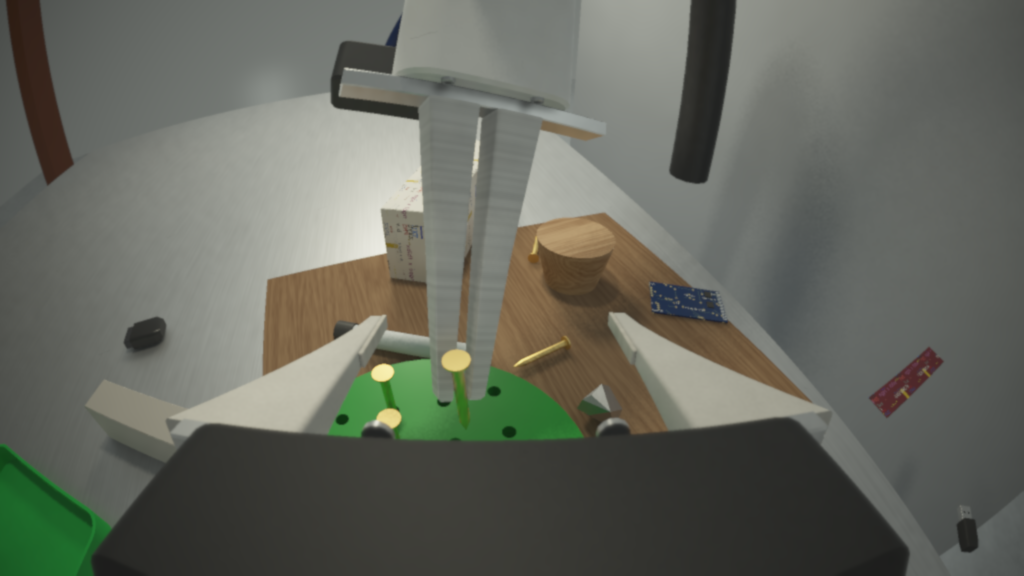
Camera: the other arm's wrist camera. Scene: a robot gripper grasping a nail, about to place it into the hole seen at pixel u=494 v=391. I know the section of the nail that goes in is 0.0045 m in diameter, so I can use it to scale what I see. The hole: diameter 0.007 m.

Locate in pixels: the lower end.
(466, 429)
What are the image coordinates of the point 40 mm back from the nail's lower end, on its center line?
(456, 366)
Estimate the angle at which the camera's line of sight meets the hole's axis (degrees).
39 degrees
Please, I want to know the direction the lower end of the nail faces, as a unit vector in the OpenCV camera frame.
[0.00, 0.79, 0.62]
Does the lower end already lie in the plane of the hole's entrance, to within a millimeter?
no
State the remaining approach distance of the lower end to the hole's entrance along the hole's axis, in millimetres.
19.8 mm
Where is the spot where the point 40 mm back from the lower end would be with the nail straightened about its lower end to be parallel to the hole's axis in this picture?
(461, 364)
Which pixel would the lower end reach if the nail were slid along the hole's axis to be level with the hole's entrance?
(468, 453)
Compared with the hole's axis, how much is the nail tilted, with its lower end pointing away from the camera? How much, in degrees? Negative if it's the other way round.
+1
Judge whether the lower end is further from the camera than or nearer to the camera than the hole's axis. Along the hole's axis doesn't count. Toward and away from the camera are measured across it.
nearer
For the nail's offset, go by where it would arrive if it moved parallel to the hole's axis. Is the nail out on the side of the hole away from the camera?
No
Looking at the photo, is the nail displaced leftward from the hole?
Yes
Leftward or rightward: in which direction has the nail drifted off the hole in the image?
Leftward
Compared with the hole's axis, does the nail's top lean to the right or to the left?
left
